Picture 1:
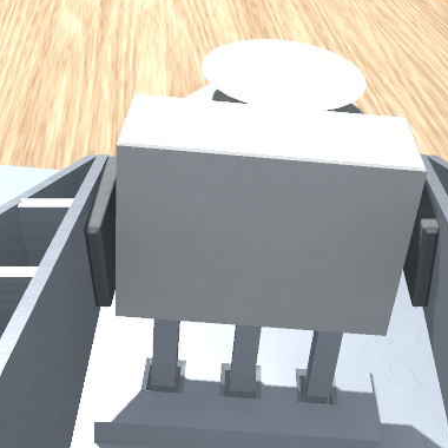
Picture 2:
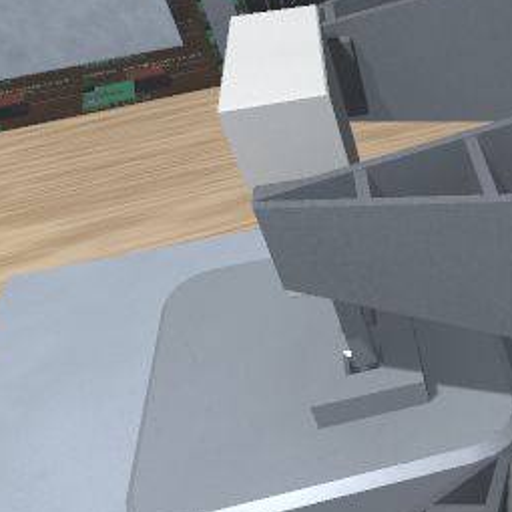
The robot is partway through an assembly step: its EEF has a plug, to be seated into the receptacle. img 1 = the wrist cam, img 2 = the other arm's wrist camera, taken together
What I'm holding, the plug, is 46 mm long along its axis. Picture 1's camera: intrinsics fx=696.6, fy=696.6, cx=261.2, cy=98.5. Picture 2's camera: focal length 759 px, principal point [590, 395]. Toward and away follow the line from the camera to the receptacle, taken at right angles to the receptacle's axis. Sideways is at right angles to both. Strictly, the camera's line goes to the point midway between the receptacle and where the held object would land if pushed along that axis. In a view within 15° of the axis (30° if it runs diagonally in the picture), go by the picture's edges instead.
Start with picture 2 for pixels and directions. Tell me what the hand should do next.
It's lined up and straight, so push it straight in.
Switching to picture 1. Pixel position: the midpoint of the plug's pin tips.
[241, 381]
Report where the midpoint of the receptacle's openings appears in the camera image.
[240, 380]
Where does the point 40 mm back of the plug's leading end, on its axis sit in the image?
[268, 167]
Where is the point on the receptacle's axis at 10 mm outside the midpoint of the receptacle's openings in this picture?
[246, 334]
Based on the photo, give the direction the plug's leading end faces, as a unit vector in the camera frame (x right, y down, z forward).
[-0.10, 0.88, 0.46]
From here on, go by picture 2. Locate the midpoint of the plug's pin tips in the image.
[360, 316]
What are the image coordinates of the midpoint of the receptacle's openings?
[358, 318]
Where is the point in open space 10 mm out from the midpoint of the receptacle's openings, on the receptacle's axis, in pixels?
[342, 270]
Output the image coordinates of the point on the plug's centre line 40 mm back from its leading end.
[287, 91]
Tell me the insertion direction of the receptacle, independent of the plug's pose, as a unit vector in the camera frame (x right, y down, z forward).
[0.05, 0.73, 0.68]
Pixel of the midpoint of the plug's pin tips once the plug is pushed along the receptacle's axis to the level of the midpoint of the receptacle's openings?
[360, 317]
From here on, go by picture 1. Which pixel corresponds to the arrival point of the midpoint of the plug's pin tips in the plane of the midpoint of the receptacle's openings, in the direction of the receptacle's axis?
[241, 382]
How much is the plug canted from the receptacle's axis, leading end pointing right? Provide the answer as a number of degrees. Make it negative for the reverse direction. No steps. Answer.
0.2
